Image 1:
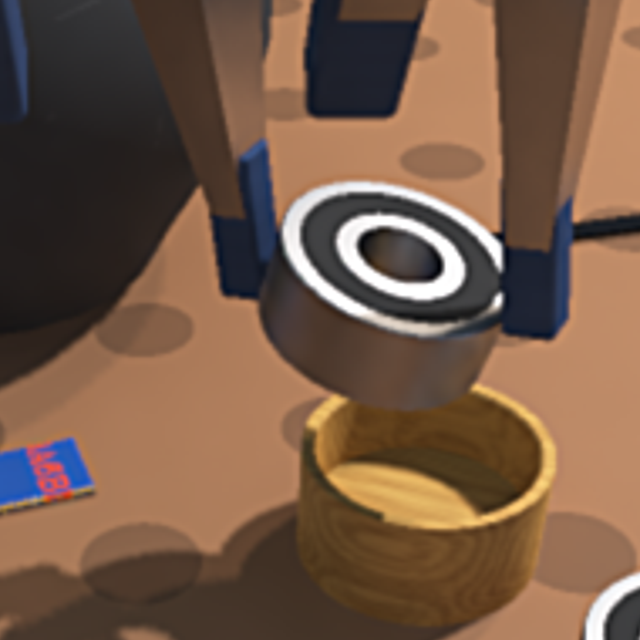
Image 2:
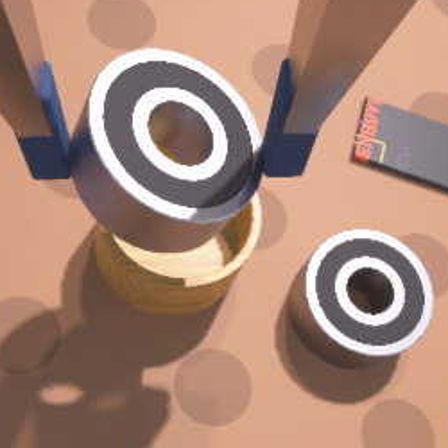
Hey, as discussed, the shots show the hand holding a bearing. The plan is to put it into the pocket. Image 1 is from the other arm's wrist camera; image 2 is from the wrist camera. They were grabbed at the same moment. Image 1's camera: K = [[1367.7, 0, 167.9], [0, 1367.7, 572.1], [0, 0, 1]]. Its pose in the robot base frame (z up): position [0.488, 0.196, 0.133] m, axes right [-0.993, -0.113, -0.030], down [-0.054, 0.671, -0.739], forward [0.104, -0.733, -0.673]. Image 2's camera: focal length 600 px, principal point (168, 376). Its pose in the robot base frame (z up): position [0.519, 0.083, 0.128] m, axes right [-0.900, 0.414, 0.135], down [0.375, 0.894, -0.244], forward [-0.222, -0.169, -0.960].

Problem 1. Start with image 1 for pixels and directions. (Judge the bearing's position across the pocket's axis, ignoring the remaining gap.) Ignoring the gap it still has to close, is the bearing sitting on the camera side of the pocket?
Yes
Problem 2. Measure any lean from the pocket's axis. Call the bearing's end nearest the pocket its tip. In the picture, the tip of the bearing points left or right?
left
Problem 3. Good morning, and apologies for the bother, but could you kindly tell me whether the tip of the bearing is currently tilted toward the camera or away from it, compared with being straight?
Away
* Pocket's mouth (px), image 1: (427, 447)
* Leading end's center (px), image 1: (371, 328)
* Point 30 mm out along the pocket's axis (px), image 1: (448, 273)
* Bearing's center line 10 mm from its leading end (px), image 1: (394, 272)
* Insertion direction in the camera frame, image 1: [0.03, 0.74, 0.67]
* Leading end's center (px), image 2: (154, 173)
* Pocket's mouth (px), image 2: (180, 208)
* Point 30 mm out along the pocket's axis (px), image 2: (205, 124)
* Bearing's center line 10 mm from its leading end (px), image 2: (174, 142)
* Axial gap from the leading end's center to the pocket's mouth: 21.7 mm
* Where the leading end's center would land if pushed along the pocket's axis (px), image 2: (143, 227)
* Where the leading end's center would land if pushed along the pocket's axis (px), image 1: (361, 450)
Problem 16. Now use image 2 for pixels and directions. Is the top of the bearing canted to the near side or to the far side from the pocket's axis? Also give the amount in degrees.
Far side, 4°
